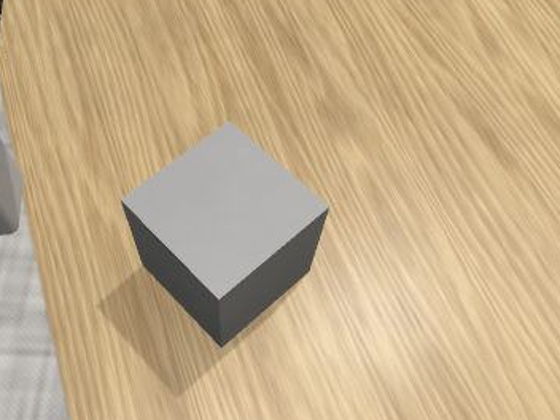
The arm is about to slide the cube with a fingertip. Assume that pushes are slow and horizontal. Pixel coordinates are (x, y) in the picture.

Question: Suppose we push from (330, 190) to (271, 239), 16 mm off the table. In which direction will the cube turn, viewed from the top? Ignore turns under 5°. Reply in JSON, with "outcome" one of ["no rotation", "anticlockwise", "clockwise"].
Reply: {"outcome": "clockwise"}
